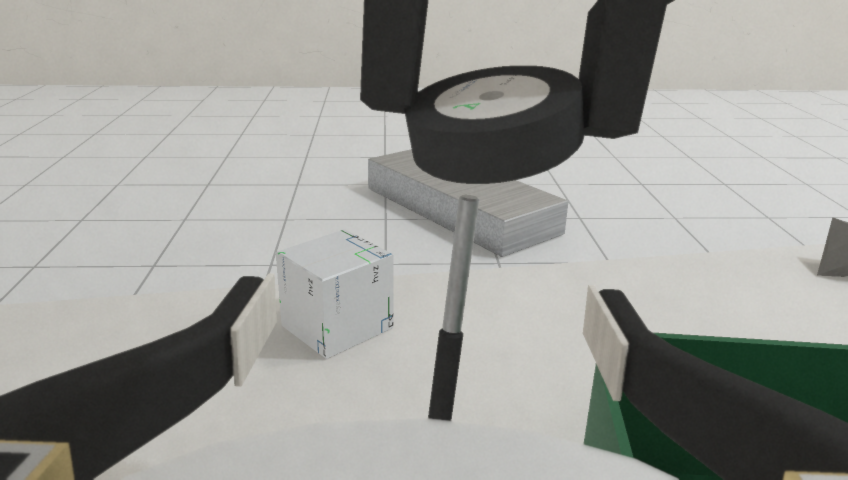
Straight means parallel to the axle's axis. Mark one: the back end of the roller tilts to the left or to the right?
left

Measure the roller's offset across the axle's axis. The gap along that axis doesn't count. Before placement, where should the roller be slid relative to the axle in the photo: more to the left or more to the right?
It should be slid more to the left.

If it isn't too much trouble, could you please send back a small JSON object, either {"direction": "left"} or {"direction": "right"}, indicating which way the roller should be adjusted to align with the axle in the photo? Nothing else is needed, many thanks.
{"direction": "left"}

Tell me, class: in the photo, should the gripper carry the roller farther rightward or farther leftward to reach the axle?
It should carry it farther leftward.

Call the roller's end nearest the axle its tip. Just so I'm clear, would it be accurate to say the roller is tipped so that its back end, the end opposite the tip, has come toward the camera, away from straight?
Yes
